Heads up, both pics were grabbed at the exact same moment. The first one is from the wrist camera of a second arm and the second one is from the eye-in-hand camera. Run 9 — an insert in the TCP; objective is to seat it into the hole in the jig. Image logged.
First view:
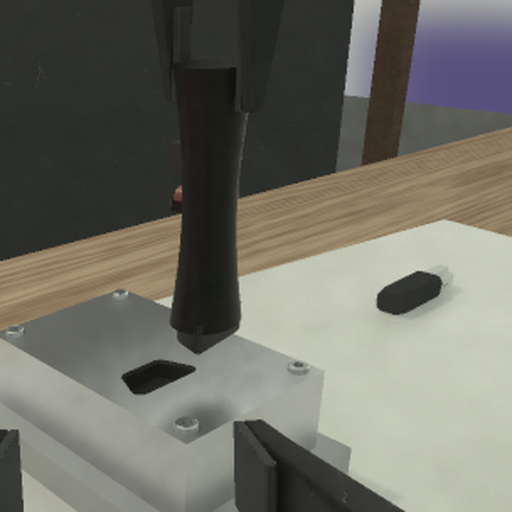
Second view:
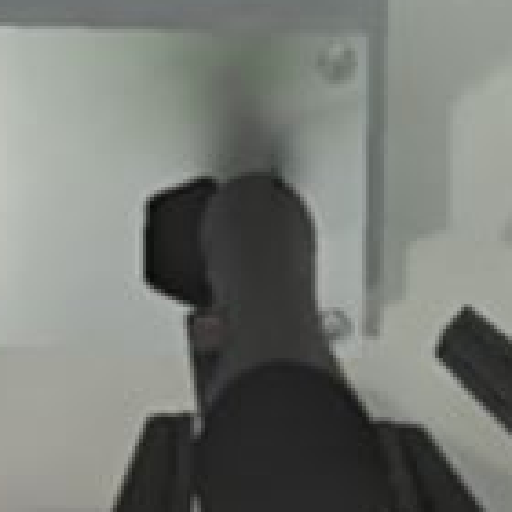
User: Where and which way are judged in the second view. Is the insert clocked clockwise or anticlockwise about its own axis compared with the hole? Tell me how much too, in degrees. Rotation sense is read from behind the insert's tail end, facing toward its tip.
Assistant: 9° anticlockwise
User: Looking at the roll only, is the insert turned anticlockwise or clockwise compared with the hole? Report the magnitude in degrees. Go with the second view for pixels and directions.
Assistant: 9° anticlockwise
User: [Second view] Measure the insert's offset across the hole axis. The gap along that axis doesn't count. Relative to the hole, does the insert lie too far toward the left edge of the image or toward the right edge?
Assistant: It lies too far toward the right edge.
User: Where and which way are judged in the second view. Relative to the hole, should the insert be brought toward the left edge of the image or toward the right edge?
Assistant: It should be brought toward the left edge.
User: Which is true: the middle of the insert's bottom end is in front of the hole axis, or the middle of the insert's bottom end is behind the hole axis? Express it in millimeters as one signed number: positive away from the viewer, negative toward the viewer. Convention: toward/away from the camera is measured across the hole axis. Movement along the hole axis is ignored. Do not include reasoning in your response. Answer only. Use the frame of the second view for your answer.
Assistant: -7
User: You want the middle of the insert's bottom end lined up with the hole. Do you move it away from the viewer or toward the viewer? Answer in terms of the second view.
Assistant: Away
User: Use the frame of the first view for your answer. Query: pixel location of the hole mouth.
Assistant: (154, 374)
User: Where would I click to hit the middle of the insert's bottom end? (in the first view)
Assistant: (204, 337)
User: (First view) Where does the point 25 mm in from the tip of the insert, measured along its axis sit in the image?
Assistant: (207, 253)
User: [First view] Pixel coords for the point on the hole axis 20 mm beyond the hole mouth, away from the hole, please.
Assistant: (154, 313)
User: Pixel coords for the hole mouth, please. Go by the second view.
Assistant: (181, 242)
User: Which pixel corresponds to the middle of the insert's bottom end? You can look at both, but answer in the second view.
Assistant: (257, 230)
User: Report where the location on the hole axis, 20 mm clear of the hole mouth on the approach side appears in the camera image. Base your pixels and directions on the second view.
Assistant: (176, 285)
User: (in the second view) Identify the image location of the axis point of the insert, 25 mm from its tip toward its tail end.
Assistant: (264, 288)
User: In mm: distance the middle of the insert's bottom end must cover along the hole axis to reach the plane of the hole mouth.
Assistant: 14 mm
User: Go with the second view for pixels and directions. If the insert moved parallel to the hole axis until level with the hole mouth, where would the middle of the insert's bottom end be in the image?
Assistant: (254, 204)
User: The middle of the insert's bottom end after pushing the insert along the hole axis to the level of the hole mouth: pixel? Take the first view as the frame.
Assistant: (203, 381)
